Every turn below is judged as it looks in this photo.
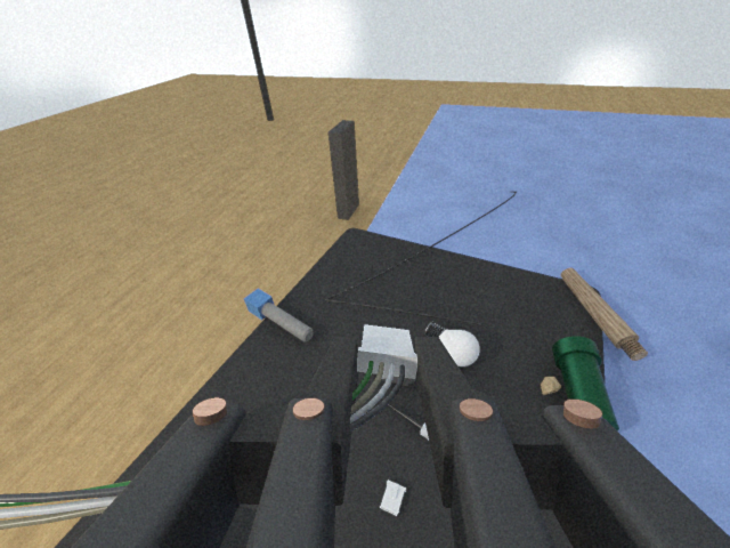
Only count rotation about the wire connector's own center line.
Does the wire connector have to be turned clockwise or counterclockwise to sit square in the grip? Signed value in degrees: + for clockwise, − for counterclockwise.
-8
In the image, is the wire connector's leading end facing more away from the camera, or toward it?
away
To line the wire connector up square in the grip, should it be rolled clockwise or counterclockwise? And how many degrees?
counterclockwise, 8°
